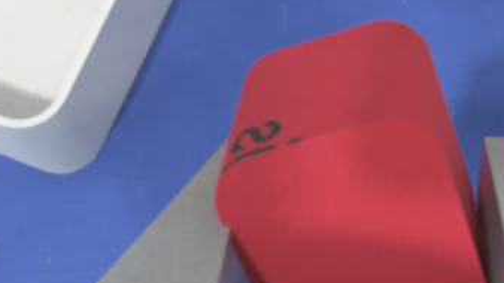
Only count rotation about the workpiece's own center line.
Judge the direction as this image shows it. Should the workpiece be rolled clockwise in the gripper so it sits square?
Yes
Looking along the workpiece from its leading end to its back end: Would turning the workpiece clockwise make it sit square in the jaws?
No
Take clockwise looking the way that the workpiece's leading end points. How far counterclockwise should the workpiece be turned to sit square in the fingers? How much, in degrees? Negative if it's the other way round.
-18
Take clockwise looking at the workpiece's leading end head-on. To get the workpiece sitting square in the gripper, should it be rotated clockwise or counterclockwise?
Counterclockwise
